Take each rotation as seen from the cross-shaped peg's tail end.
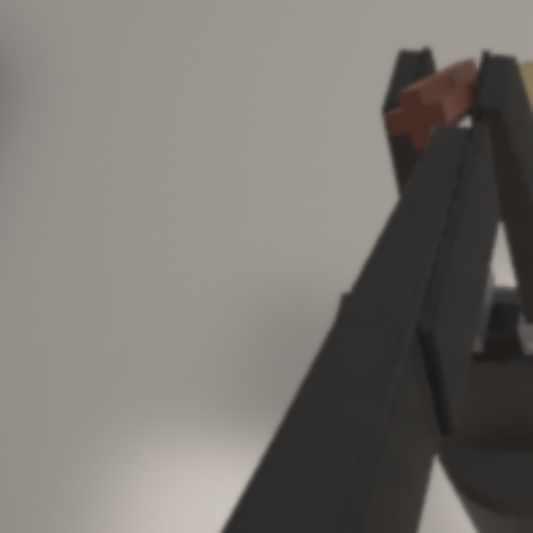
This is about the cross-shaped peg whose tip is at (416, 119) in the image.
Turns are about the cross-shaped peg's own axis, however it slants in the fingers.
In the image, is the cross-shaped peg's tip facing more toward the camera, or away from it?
Toward
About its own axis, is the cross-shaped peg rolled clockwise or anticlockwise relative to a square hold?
Clockwise
